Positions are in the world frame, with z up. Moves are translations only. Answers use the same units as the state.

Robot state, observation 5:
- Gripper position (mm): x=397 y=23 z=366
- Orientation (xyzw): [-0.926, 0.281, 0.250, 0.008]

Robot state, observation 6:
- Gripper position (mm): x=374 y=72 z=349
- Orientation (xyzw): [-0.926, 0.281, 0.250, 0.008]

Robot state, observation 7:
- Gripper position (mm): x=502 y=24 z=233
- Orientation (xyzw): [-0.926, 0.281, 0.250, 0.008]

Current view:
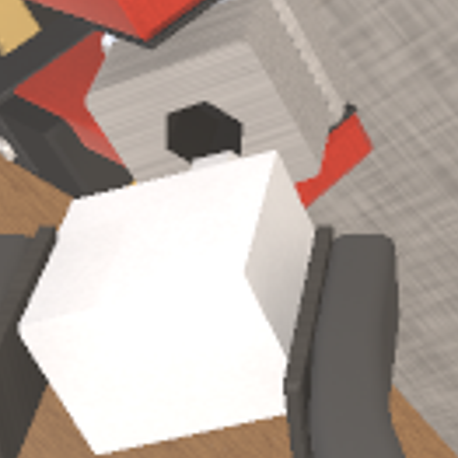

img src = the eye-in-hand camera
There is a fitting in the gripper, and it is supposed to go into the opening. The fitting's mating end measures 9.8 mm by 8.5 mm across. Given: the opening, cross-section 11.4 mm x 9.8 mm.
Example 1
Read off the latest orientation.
[-0.926, 0.281, 0.250, 0.008]
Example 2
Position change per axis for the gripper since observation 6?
x=128 y=-48 z=-116
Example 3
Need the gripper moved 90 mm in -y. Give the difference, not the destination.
x=0 y=-90 z=0
